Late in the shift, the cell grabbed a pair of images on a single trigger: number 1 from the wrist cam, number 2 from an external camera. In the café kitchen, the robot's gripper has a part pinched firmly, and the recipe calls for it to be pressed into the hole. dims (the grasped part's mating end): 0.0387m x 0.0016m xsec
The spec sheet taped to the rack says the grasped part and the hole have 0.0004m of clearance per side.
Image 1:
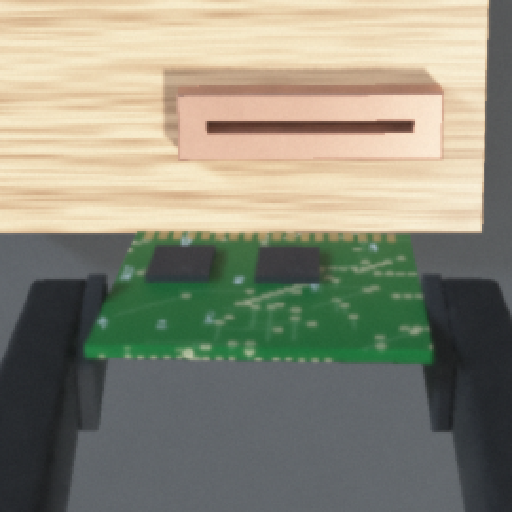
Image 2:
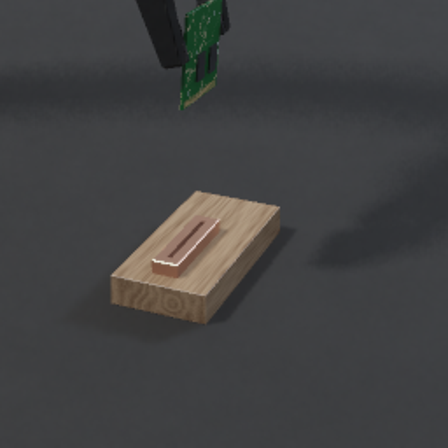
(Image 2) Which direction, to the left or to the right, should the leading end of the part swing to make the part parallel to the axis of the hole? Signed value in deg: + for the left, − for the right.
-3

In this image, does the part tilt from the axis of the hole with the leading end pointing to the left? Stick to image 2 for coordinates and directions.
Yes

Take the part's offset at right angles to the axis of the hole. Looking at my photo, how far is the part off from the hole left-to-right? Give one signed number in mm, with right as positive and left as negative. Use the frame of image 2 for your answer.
+5.3 mm

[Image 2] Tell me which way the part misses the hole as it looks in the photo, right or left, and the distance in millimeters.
Right, 5.3 millimeters

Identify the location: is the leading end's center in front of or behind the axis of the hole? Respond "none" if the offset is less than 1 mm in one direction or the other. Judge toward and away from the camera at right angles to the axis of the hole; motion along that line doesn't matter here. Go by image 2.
Behind

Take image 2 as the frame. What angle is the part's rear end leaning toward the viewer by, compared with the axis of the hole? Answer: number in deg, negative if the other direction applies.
-1

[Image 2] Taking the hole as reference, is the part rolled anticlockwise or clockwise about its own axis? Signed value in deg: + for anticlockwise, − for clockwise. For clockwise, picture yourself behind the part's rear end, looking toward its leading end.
0

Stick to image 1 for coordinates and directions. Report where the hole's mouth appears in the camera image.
(310, 127)

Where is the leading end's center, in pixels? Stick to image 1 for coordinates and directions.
(272, 237)

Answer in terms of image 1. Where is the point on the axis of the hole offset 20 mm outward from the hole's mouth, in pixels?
(313, 155)

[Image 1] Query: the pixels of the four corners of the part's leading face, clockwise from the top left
(138, 230), (409, 233), (409, 244), (138, 241)

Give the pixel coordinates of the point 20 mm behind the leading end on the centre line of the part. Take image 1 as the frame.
(267, 281)

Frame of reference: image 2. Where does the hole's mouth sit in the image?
(186, 238)

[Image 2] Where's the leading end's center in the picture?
(198, 97)

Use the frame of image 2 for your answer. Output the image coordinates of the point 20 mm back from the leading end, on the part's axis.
(200, 57)

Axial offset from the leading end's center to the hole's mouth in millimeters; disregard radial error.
71.2 mm

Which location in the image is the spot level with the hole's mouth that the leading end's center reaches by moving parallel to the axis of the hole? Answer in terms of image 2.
(197, 232)

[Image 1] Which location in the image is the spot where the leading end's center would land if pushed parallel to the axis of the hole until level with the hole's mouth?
(269, 115)

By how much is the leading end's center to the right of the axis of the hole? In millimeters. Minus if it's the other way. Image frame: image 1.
-7.7

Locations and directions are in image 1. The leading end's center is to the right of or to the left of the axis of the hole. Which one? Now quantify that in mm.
7.7 mm left
